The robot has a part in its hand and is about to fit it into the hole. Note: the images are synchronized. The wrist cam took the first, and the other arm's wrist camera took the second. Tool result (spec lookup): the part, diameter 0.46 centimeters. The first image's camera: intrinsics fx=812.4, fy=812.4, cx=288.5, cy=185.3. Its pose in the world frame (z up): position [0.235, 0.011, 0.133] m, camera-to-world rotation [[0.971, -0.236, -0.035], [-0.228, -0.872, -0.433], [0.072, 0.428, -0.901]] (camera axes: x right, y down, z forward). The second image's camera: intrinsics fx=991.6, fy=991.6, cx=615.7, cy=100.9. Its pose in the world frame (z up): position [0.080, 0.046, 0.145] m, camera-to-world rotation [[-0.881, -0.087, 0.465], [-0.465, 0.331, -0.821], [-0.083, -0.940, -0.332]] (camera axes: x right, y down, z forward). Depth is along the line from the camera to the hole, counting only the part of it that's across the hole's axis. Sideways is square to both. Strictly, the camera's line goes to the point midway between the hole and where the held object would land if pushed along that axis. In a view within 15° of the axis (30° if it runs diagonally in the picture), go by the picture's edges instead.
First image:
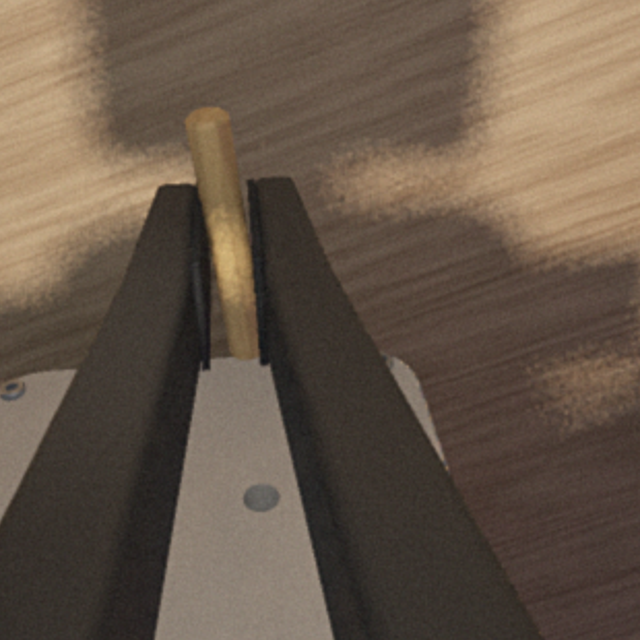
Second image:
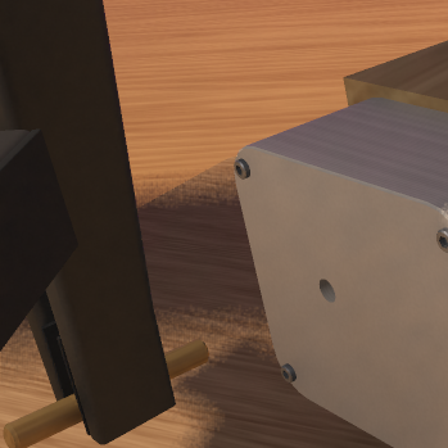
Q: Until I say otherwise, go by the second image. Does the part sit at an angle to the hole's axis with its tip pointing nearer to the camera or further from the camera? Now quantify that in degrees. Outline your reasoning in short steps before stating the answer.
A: If it were straight, the part would be seen about 70° from end-on
It's seen about 63° from end-on
Its rear end leans 70 - 63 = 7° nearer to the camera, so its tip points further from the camera
So: 7 degrees further
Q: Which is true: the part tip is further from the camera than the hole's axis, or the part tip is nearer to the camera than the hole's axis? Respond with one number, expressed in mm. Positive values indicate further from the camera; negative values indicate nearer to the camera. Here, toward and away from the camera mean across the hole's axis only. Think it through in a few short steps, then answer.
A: The second image: tip at (202, 349), hole at (327, 290)
The first image: tip at (248, 349), hole at (261, 497)
Let g be the gap along the axis, d the offset away from the second image's camera, and s the offset downward in the second image
s ≈ -1.1 mm
In the second image it looks 23.0 mm out along the axis: 0.89 g + 0.45 d = 23.0
In the first image it looks -0.3 mm across the axis (right is positive): 0.87 d - 0.5 s = -0.3
Solving: g = 26.3 mm, d = -1.0 mm
So: -1.0
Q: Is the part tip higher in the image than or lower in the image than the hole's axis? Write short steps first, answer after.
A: Tip at (202, 349), hole at (327, 290)
Gap along the axis ≈ 26.3 mm
Pushed straight in, it lands at (326, 284)
Its miss has a component of 5.7 px toward the top of the picture
Scale that way ≈ 5.1 px/mm
Offset = 5.7 / 5.1 = 1.1 mm
So: Higher
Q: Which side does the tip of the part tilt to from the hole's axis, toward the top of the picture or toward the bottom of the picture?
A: Down
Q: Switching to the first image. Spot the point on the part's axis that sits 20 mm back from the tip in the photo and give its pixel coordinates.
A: (224, 216)
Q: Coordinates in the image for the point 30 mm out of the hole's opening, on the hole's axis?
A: (248, 317)
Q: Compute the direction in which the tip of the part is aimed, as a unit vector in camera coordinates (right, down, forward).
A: [0.11, 0.84, 0.53]
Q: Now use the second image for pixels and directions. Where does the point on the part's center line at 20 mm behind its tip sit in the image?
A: (91, 401)
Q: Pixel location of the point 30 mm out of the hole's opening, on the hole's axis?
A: (184, 367)
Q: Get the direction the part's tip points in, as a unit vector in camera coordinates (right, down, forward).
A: [0.57, -0.22, 0.79]
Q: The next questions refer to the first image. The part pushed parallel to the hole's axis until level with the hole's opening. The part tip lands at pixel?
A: (259, 506)
